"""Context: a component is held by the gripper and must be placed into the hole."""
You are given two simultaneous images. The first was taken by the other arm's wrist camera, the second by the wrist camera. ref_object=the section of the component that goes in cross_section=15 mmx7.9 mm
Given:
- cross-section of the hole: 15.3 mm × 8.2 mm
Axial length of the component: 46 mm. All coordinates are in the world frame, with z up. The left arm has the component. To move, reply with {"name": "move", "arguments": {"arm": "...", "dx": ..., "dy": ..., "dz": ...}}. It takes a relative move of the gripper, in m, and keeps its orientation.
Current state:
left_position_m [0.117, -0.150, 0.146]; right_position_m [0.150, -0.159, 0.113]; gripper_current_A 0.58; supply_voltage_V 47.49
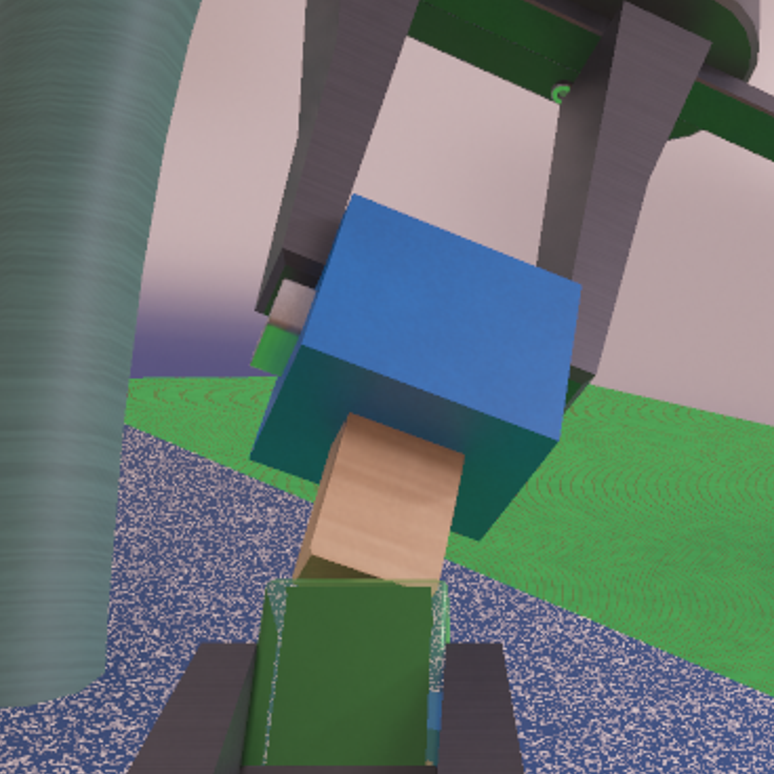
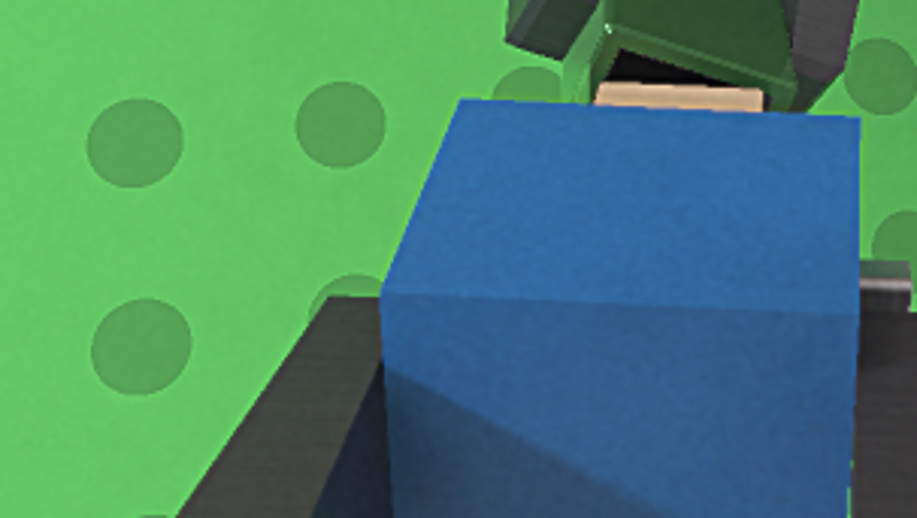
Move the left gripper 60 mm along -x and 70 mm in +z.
{"name": "move", "arguments": {"arm": "left", "dx": -0.060, "dy": 0.000, "dz": 0.070}}
